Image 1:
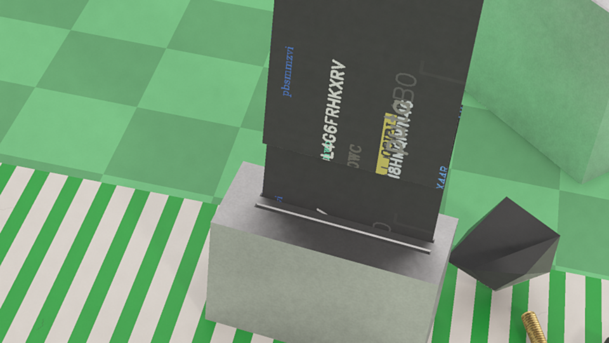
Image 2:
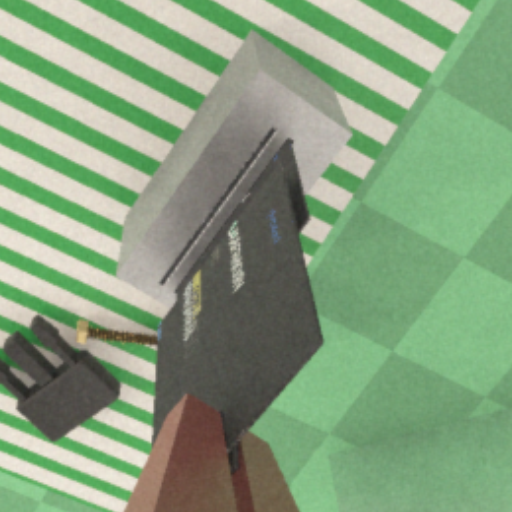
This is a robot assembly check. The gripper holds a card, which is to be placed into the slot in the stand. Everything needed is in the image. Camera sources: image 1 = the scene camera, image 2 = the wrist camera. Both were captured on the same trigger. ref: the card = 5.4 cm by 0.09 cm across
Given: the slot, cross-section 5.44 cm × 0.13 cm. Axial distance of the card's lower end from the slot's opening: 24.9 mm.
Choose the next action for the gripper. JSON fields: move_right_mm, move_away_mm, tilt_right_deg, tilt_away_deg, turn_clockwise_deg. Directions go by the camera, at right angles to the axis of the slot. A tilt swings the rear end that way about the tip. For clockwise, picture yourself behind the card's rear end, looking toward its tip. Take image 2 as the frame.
{"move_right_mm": 0.0, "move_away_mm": 0.0, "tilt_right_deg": 0, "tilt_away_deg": 0, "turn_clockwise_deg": 0}
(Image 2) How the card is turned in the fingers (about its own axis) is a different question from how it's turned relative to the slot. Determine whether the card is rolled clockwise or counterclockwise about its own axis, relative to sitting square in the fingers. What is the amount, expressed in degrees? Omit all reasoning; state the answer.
counterclockwise, 3 degrees
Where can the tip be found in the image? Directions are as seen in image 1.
[351, 165]
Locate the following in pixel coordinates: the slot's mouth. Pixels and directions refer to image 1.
[341, 228]
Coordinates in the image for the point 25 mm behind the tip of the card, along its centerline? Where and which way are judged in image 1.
[361, 96]
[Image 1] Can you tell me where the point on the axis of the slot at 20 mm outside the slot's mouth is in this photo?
[349, 178]
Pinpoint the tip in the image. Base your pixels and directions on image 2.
[217, 248]
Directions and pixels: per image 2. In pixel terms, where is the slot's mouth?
[215, 210]
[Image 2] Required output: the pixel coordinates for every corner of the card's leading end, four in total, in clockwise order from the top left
[276, 166], [279, 168], [163, 322], [160, 321]
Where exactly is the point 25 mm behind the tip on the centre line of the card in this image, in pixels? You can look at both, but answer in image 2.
[219, 293]
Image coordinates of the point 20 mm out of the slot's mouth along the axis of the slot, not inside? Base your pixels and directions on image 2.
[216, 240]
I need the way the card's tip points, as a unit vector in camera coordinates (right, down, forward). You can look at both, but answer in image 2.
[0.00, -0.56, 0.83]
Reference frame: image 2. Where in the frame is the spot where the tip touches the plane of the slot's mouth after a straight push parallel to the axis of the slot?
[215, 210]
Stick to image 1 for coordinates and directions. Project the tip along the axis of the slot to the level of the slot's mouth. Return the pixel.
[341, 228]
